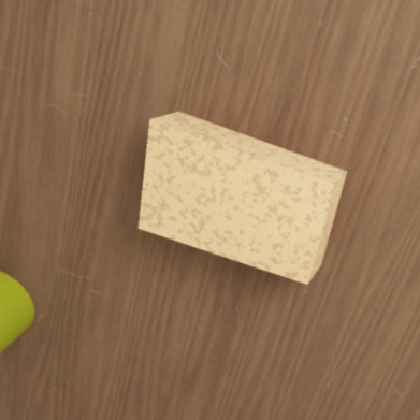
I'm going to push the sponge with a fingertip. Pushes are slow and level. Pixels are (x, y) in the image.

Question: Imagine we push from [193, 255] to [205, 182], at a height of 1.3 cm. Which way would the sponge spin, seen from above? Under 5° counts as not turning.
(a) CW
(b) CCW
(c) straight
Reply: a
